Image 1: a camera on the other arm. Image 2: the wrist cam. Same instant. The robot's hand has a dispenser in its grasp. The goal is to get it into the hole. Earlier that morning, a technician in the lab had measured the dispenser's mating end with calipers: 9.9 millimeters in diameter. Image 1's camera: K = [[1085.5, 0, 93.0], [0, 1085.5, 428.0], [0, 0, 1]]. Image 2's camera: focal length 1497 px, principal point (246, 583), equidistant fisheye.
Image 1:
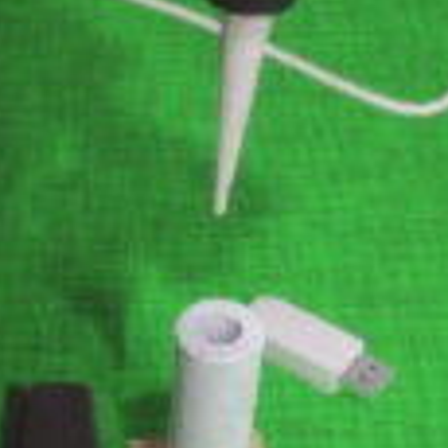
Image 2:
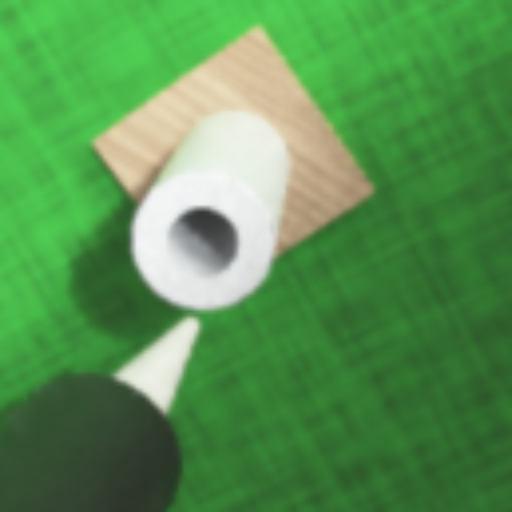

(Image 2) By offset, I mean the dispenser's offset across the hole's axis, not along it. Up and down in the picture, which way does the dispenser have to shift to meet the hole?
Up
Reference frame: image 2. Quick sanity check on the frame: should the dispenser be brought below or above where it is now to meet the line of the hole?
Above
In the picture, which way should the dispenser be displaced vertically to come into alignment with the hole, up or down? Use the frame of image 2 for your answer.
Up
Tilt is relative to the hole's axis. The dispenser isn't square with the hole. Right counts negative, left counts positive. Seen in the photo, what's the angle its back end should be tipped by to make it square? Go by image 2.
-6°
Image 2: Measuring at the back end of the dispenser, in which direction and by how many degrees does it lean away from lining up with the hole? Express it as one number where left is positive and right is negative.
+6°
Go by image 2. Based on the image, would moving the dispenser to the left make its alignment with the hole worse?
No
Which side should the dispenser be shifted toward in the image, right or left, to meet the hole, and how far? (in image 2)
Left, 1.6 mm
